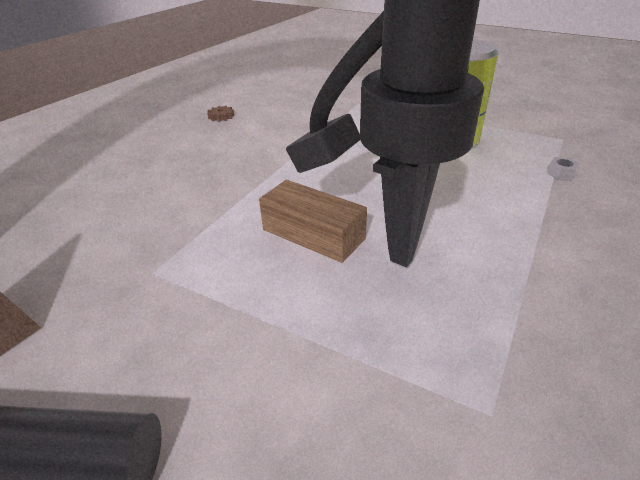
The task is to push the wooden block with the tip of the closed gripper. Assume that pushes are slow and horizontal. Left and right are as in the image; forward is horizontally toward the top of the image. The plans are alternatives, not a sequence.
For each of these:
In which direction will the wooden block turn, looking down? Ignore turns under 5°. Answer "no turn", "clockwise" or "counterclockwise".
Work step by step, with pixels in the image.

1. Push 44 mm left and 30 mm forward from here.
Center of mass: (312, 218)
Path: (401, 262) to (346, 240)
The line of the push goes through the center of mass.
That leaves almost no lever to turn it.
Answer: no turn

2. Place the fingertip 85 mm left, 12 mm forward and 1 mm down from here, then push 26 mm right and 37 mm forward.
Center of mass: (312, 218)
Path: (297, 255) to (327, 228)
Looking along the push, its line passes 11 mm right of the center of mass.
Pushing on the right turns it counterclockwise.
Answer: counterclockwise

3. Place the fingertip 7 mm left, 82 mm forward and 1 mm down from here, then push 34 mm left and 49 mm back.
Center of mass: (312, 218)
Path: (381, 207) to (348, 239)
Looking along the push, its line passes 36 mm left of the center of mass.
Pushing on the left turns it clockwise.
Answer: clockwise

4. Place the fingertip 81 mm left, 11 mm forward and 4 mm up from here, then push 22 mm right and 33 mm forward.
Center of mass: (312, 218)
Path: (301, 251) to (328, 227)
Looking along the push, its line passes 15 mm right of the center of mass.
Pushing on the right turns it counterclockwise.
Answer: counterclockwise

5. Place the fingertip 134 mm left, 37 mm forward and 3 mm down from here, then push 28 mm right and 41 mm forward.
Center of mass: (312, 218)
Path: (244, 239) to (279, 212)
Looking along the push, its line passes 43 mm left of the center of mass.
Pushing on the left turns it clockwise.
Answer: clockwise
